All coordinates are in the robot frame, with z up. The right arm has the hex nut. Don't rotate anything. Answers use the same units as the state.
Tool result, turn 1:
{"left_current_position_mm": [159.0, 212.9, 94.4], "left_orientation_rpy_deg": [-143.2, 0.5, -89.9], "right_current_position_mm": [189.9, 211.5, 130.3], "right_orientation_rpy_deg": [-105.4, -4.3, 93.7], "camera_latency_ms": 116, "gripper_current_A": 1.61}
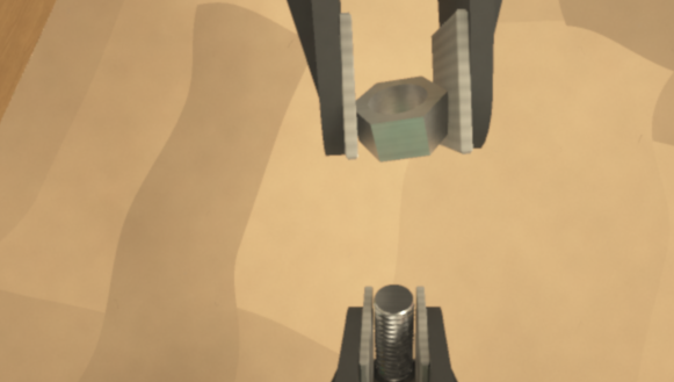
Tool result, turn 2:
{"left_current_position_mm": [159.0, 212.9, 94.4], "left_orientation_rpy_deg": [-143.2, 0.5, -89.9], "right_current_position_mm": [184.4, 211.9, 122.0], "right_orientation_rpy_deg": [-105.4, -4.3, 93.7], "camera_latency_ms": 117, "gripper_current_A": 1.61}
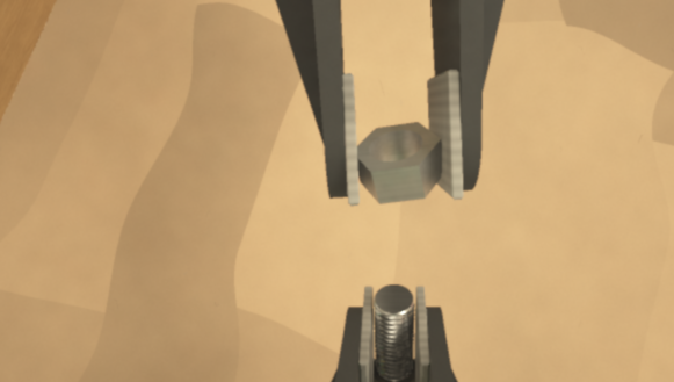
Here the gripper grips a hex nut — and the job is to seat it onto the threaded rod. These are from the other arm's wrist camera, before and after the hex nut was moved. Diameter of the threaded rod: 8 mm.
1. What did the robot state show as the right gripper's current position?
[184.4, 211.9, 122.0]
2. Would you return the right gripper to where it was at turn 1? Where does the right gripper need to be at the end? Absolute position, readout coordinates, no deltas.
[189.9, 211.5, 130.3]
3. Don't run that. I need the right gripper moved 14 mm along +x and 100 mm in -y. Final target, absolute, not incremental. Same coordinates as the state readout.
[198.4, 111.9, 122.0]
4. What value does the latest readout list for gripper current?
1.61 A
